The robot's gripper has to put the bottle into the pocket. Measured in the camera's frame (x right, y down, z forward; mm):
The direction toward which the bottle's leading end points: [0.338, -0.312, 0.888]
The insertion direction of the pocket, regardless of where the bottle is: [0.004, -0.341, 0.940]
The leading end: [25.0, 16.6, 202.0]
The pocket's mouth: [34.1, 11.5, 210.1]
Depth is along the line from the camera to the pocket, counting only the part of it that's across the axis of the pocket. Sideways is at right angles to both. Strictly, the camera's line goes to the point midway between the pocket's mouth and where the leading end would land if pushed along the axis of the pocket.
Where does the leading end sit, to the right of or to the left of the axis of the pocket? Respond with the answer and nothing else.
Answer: left
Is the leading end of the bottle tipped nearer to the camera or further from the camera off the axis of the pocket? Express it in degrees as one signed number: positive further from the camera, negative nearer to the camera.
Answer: 7
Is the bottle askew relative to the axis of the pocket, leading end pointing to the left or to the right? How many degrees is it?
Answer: right, 18 degrees
